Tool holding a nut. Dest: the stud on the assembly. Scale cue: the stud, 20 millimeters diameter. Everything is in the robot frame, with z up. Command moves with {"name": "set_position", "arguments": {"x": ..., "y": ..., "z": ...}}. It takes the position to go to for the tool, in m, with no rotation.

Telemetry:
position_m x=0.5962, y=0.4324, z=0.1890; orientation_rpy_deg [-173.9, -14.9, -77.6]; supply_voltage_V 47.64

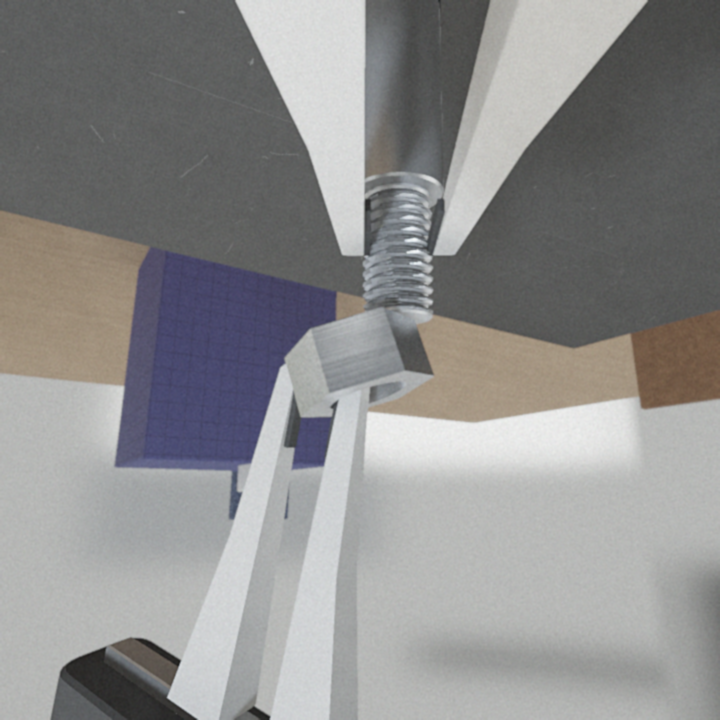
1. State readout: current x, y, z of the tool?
x=0.5962, y=0.4324, z=0.1890
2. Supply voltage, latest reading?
47.64 V
